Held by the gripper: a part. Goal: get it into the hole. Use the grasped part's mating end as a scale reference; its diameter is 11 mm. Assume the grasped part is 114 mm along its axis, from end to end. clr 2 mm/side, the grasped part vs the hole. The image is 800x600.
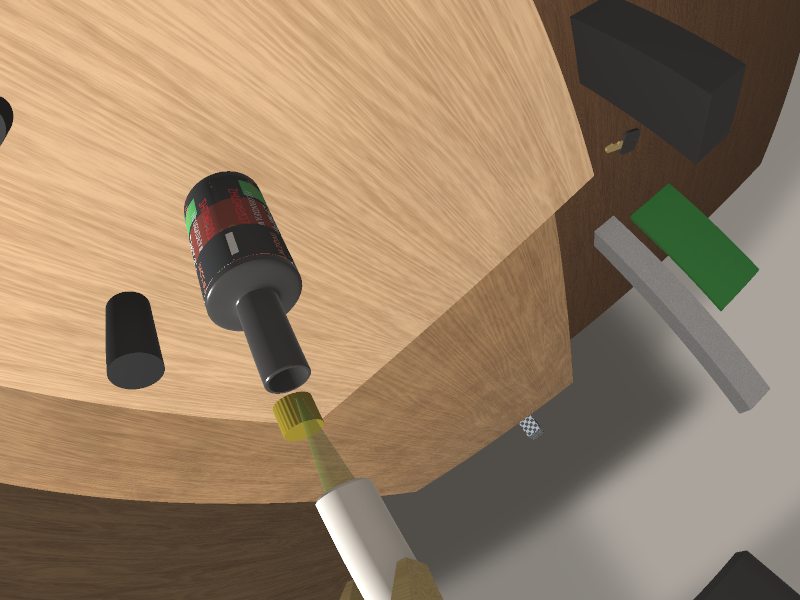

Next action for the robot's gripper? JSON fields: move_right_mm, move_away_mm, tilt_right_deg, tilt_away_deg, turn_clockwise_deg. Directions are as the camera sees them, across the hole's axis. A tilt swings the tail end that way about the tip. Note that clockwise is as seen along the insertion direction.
{"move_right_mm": -0.8, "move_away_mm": -1.1, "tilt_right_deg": 0, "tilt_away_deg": 0, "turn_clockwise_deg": 0}

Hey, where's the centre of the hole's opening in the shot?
[288, 380]

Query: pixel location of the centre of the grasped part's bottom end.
[298, 397]

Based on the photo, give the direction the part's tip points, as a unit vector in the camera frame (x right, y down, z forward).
[-0.48, -0.71, 0.52]

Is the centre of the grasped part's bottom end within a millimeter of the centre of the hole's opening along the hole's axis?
No

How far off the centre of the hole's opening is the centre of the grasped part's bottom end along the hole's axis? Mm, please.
7.4 mm

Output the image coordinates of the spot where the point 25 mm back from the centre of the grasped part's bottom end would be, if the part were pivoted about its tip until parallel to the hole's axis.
[327, 460]

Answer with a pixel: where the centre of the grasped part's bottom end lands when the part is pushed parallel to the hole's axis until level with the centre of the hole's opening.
[290, 380]

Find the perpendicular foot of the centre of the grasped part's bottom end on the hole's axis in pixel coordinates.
[295, 397]
